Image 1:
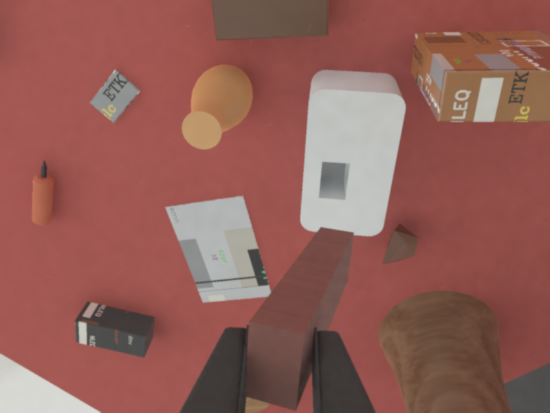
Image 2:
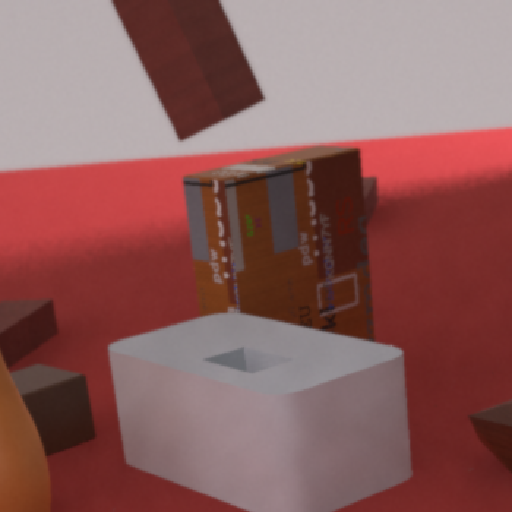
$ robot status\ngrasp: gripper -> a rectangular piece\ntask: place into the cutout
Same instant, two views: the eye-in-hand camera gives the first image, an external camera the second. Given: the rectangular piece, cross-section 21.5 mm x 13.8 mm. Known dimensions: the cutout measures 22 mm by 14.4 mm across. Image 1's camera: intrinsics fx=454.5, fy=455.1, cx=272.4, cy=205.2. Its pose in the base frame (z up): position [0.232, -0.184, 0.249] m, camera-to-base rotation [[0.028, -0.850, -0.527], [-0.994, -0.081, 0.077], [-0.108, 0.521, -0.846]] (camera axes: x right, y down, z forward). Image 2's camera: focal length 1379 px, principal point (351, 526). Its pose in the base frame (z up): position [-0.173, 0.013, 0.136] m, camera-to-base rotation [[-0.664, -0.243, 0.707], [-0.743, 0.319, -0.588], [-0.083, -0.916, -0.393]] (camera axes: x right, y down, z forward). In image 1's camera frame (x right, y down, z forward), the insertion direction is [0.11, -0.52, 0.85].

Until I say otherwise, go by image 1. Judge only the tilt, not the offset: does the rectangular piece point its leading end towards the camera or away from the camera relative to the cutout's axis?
Away
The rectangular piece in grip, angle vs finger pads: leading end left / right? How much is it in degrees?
16° right
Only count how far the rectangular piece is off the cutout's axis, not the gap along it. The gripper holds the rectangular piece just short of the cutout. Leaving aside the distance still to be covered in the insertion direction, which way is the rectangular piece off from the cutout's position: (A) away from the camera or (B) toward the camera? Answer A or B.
A
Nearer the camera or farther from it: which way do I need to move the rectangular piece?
Nearer the camera.
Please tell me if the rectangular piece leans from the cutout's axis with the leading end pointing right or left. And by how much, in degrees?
10° right
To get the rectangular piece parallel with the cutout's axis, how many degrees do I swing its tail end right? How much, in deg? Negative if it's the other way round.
10
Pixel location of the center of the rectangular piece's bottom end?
(334, 254)
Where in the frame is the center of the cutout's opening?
(333, 181)
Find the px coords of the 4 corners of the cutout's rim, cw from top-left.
(322, 161), (350, 163), (345, 200), (318, 197)
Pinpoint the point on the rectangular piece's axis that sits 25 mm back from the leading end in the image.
(322, 276)
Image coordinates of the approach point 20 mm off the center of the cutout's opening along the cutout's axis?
(334, 200)
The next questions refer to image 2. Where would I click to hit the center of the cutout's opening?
(247, 359)
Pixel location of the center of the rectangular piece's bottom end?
(222, 121)
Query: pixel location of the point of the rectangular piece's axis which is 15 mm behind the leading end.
(194, 63)
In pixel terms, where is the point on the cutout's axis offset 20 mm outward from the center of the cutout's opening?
(239, 285)
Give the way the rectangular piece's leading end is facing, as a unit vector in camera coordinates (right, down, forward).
[0.42, 0.86, 0.29]
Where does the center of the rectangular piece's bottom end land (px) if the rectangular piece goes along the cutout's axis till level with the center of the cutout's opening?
(250, 360)
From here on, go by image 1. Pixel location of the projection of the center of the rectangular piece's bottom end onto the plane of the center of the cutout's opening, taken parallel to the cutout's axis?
(333, 183)
